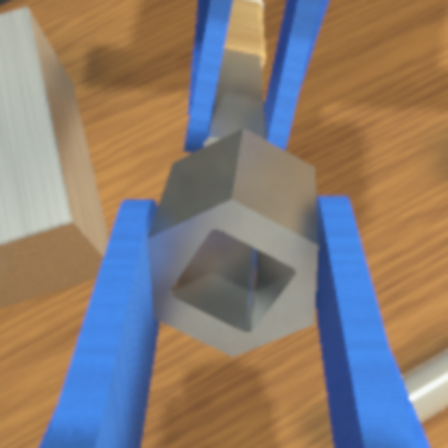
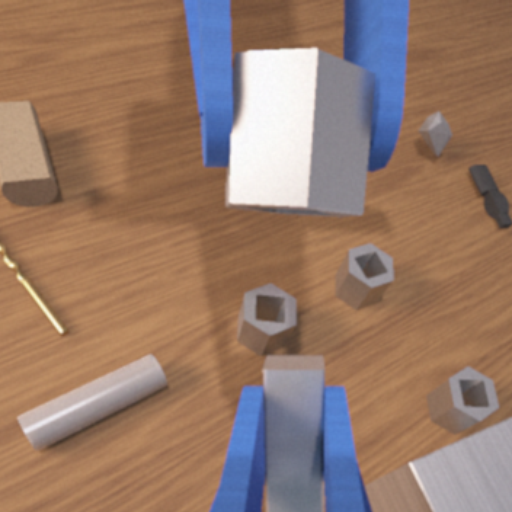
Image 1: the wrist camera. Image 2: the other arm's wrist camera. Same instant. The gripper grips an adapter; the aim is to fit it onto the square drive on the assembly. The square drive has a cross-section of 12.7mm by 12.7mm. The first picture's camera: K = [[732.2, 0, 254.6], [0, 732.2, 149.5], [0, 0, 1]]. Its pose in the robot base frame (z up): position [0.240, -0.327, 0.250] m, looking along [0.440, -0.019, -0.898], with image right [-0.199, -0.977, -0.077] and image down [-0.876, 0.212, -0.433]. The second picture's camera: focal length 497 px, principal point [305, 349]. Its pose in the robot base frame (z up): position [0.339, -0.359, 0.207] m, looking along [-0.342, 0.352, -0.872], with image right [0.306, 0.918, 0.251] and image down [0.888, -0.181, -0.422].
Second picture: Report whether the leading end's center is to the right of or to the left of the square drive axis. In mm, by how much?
0 mm

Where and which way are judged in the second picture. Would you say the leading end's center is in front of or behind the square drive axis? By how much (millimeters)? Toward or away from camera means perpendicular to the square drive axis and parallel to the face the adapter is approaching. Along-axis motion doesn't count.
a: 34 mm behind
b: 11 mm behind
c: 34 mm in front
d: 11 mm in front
d

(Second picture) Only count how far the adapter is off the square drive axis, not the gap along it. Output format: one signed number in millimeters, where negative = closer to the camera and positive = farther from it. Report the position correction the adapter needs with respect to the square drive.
11

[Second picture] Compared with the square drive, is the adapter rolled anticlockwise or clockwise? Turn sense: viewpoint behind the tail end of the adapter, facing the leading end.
Clockwise

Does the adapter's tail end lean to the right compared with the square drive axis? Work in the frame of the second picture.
Yes

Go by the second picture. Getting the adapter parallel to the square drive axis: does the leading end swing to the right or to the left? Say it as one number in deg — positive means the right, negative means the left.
+3.9
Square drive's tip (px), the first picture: [231, 169]
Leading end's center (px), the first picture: [243, 200]
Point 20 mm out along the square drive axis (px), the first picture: [230, 221]
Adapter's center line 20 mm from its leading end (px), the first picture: [233, 272]
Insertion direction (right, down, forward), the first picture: [-0.01, -0.46, 0.89]
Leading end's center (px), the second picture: [291, 211]
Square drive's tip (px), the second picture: [294, 362]
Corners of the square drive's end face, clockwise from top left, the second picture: [267, 355], [322, 355], [325, 369], [262, 369]
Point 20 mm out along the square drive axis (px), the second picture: [293, 268]
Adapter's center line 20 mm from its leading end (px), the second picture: [298, 90]
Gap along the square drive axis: 31 mm
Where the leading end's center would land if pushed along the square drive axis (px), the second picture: [292, 376]
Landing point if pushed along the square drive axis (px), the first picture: [243, 120]

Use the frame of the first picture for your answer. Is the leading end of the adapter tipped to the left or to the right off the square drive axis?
Right

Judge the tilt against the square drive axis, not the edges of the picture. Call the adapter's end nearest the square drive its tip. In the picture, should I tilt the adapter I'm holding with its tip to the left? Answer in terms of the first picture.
Yes
